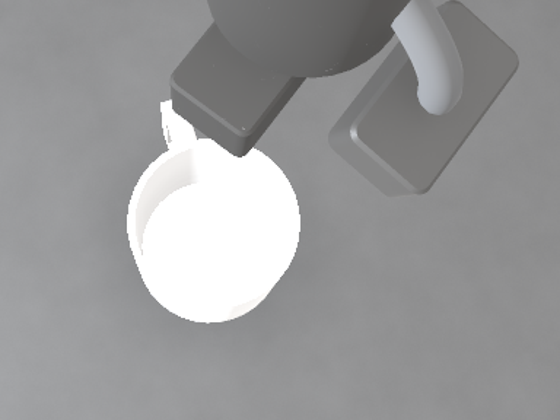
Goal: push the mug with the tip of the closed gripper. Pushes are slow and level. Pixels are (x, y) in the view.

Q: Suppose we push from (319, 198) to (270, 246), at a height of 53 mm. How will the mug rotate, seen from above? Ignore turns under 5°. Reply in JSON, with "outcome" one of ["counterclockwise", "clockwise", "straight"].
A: {"outcome": "clockwise"}
